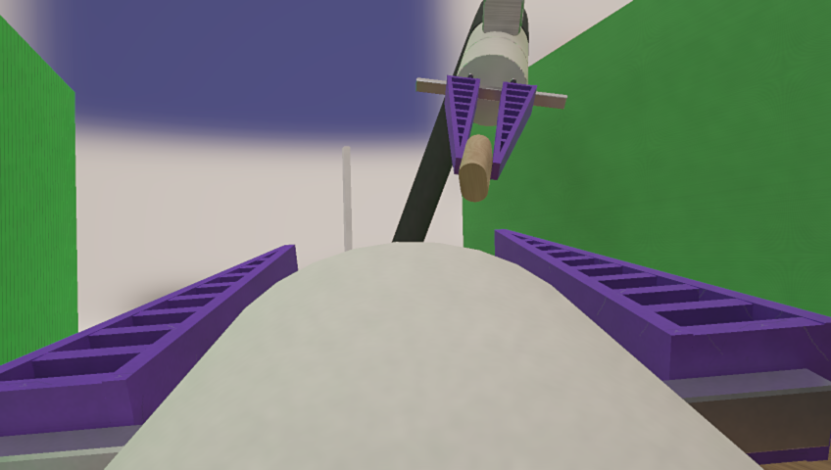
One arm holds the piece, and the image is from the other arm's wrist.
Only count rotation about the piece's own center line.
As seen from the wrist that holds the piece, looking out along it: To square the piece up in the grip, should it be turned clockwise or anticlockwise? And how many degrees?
Anticlockwise, 14 degrees
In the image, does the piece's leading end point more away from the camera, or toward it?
Toward
